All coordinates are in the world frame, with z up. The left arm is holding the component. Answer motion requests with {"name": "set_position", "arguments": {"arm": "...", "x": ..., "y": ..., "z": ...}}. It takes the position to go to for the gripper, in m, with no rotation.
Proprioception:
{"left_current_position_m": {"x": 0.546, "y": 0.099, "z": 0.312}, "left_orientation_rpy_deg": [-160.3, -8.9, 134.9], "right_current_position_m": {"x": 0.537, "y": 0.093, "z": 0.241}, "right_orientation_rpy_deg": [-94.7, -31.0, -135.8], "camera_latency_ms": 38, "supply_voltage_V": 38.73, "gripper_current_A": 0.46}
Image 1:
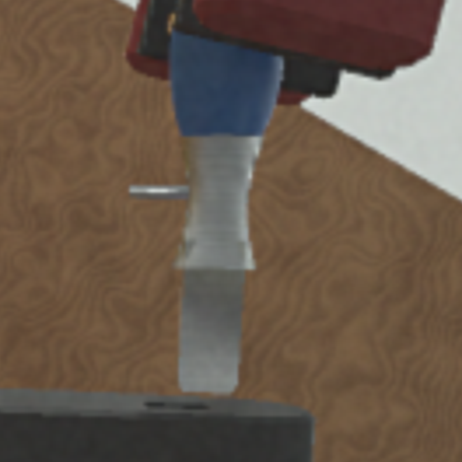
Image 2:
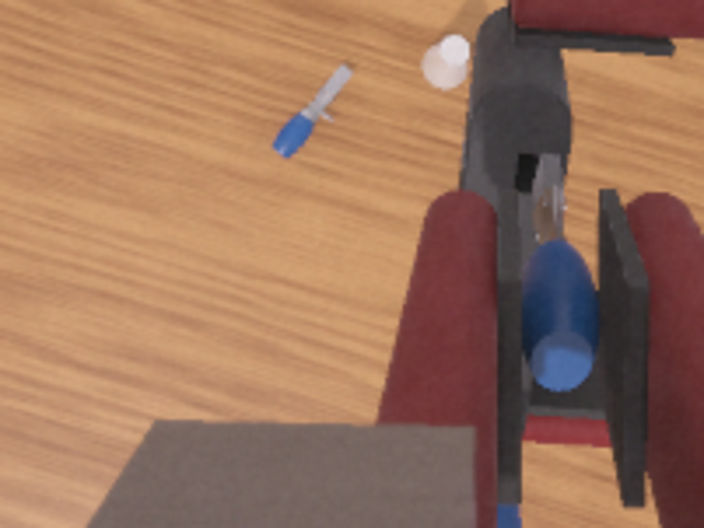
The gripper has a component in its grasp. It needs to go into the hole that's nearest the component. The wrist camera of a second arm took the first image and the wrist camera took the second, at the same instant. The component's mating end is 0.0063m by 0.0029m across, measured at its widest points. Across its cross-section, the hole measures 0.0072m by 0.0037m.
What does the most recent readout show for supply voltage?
38.73 V
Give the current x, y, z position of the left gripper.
{"x": 0.546, "y": 0.099, "z": 0.312}
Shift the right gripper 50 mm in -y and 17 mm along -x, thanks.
{"name": "set_position", "arguments": {"arm": "right", "x": 0.520, "y": 0.043, "z": 0.241}}
